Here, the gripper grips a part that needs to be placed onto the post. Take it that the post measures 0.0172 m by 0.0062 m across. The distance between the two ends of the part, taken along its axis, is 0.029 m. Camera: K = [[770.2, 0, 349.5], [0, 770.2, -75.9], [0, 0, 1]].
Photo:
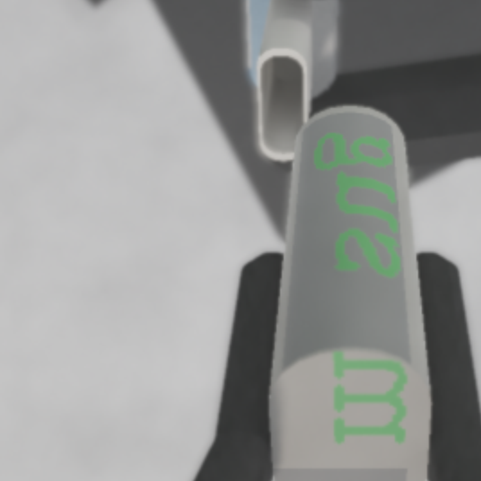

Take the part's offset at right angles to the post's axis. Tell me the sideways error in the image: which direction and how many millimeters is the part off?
Right, 9 mm
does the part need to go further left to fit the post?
yes
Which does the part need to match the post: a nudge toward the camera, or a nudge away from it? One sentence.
It needs a nudge toward the camera.
